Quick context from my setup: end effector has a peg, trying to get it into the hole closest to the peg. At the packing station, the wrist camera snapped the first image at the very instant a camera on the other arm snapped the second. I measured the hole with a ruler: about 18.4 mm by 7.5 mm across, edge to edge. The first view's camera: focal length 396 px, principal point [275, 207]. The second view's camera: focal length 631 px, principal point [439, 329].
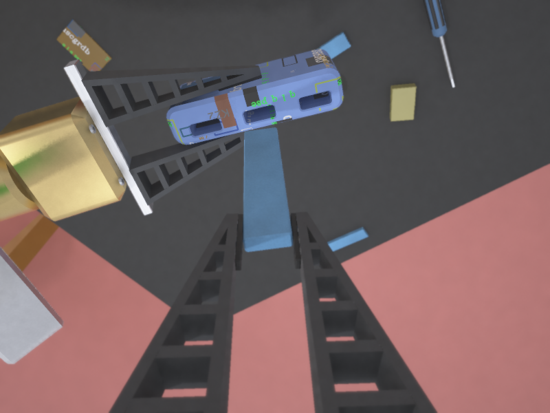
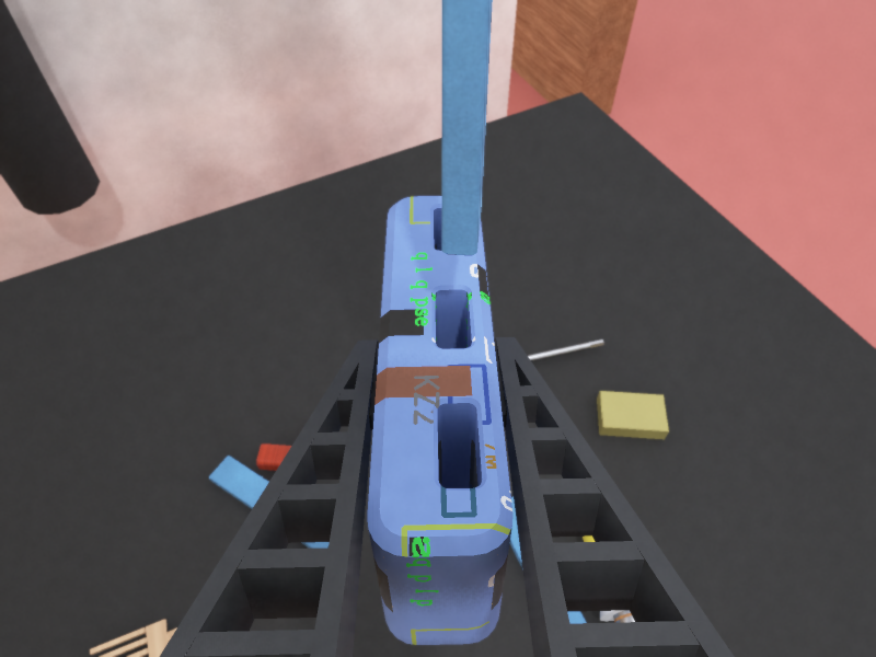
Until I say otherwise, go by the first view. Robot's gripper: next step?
Twist the peg 7° anticlockwise, as seen from its tail end. Move the peg 0.5 mm to the left and 1.7 mm toward the viewer. Then slide it straight in.
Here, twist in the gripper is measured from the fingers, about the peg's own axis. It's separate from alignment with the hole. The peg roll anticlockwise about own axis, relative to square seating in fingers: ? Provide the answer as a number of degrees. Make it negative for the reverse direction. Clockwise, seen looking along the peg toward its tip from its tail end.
7
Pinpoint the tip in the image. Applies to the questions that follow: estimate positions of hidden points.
[261, 134]
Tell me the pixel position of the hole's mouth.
[259, 114]
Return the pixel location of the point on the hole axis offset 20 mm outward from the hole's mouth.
[260, 129]
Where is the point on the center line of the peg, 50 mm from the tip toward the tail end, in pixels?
[264, 185]
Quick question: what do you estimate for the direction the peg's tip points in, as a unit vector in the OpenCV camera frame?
[-0.06, -0.59, 0.81]
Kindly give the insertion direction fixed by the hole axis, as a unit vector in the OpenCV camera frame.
[-0.04, -0.58, 0.81]
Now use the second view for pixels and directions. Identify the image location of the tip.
[462, 229]
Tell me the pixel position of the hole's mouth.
[452, 315]
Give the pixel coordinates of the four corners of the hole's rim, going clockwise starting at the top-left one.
[434, 287], [467, 286], [472, 345], [436, 346]
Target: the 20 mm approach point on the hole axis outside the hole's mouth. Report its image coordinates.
[453, 241]
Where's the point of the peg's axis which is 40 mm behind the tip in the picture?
[468, 4]
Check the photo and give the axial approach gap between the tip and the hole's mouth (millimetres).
22.7 mm
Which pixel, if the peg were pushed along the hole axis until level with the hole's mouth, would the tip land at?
[460, 314]
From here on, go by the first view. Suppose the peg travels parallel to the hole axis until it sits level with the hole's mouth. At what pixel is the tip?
[260, 117]
